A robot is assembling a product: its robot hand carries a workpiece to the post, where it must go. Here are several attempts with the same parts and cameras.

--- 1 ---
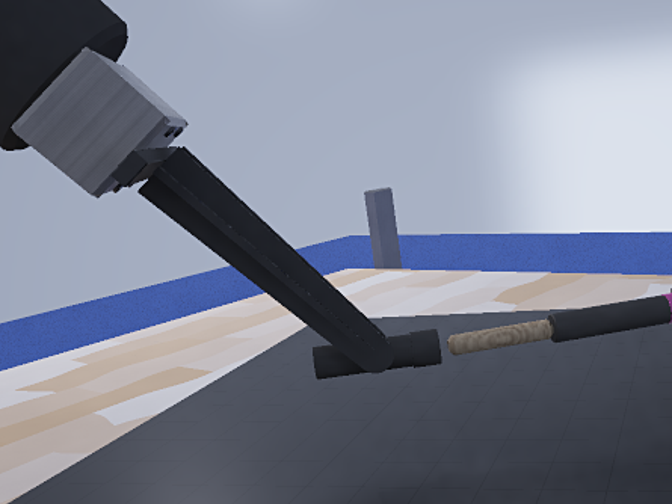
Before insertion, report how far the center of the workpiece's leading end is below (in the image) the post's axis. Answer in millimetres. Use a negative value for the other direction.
-1

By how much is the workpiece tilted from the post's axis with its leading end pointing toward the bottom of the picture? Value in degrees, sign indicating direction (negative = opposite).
1.8

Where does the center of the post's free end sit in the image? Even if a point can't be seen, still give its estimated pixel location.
[448, 346]

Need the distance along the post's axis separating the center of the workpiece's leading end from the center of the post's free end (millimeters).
3

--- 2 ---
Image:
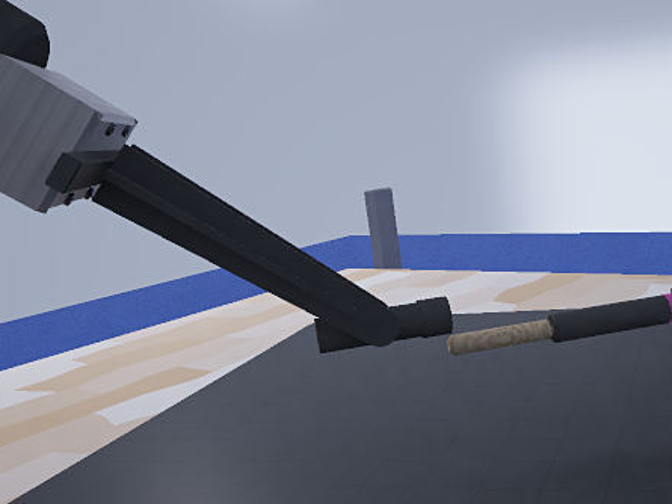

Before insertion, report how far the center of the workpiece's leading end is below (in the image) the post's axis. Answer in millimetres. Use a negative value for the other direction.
-13

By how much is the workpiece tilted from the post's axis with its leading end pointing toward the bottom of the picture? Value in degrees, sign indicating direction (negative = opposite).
0.0

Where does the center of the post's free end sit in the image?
[448, 346]

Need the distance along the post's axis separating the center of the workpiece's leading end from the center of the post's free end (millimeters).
1

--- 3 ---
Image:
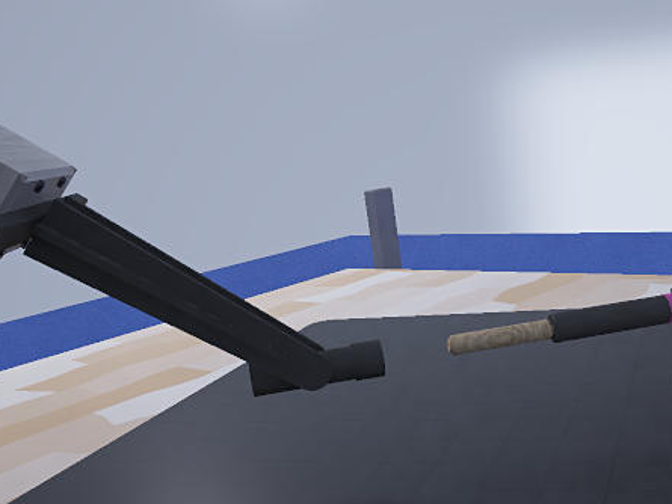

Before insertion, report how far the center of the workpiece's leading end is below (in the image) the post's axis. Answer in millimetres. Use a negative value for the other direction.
0

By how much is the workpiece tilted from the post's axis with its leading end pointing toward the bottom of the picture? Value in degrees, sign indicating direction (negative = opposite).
0.0

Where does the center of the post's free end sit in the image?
[448, 346]

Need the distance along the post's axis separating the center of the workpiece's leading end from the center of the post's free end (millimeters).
29

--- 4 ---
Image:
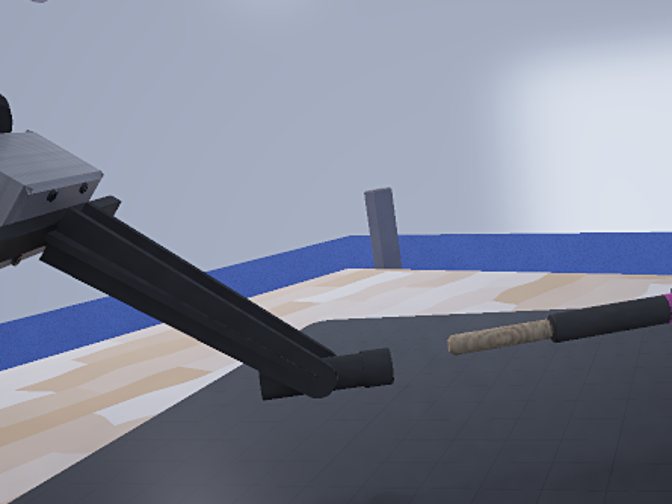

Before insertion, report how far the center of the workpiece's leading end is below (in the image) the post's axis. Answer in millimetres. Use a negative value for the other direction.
4

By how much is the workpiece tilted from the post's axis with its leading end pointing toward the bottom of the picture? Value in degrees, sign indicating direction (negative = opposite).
2.0

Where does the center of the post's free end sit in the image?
[448, 346]

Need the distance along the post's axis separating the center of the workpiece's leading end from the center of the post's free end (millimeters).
26

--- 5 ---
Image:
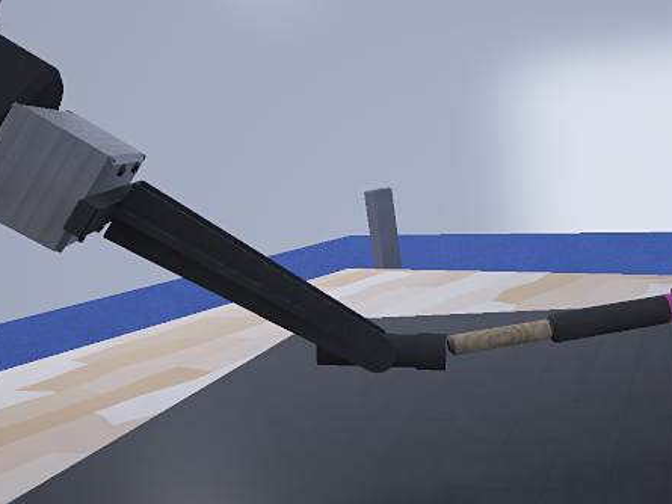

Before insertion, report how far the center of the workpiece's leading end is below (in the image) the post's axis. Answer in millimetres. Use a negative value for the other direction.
2

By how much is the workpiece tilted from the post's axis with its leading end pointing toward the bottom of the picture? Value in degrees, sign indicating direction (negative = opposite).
11.5

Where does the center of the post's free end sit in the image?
[448, 346]

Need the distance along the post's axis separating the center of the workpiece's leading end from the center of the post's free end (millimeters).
2

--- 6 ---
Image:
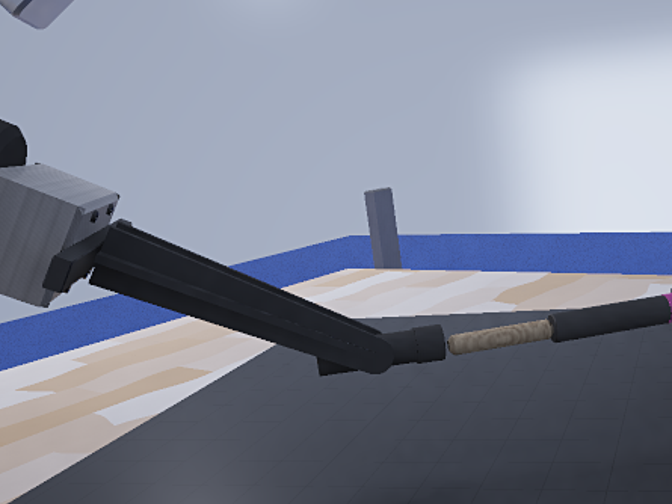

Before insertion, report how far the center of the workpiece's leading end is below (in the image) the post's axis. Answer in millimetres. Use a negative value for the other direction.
-2

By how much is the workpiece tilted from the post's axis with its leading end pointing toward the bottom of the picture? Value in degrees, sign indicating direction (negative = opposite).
1.5

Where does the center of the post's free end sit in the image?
[448, 346]

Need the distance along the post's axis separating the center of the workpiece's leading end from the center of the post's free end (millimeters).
2
